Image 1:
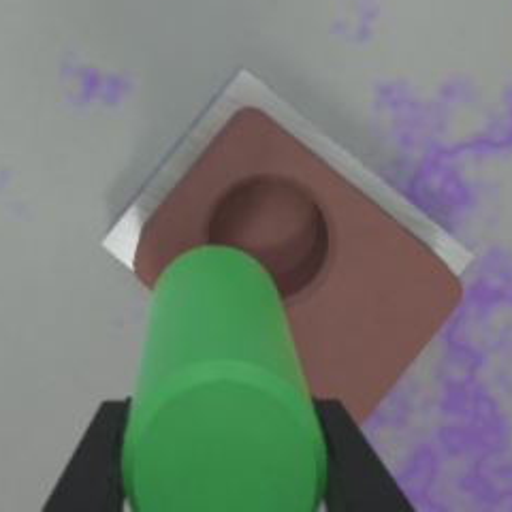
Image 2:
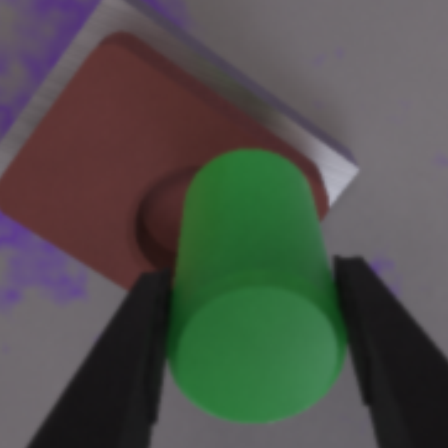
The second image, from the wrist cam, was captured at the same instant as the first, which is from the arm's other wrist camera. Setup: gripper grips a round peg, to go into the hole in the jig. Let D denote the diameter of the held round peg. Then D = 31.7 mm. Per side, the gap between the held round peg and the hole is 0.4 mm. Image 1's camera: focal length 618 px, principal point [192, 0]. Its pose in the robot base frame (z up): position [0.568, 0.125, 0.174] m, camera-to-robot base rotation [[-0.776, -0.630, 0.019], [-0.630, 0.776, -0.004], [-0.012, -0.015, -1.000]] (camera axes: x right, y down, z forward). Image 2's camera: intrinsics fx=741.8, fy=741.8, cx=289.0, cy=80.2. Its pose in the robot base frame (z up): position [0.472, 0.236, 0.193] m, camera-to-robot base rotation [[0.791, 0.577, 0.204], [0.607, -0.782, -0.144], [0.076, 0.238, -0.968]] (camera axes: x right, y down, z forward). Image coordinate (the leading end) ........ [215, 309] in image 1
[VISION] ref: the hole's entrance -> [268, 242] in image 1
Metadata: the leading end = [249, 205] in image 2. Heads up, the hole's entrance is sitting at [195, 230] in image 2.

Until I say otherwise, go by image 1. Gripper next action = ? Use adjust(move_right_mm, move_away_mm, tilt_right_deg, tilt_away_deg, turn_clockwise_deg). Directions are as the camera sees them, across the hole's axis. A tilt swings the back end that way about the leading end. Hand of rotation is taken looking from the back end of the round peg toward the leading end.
adjust(16.3, -9.2, 0, 3, 0)
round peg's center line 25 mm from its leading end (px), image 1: [218, 362]
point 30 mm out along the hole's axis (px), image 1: [284, 294]
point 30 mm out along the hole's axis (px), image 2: [188, 287]
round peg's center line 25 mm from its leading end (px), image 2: [252, 257]
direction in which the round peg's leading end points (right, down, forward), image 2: [-0.08, -0.29, 0.95]
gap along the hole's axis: 13 mm
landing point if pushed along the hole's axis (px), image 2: [248, 186]
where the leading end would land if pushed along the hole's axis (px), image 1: [213, 286]
